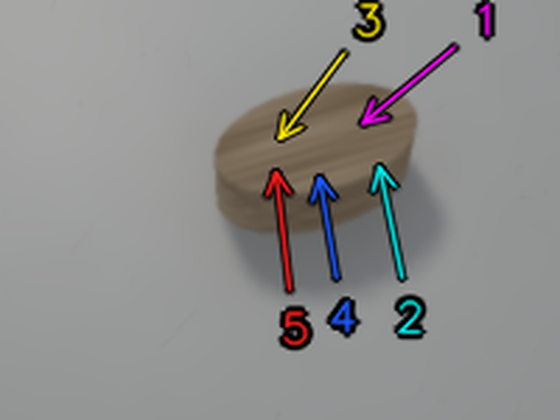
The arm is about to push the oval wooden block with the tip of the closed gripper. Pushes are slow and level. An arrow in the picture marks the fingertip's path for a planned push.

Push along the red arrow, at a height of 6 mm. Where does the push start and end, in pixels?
From (289, 290) to (275, 172)

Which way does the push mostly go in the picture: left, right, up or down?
up

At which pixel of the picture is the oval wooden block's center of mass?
(315, 158)

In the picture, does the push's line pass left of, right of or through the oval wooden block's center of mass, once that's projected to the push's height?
Left of it

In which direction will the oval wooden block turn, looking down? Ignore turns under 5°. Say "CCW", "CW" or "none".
CW
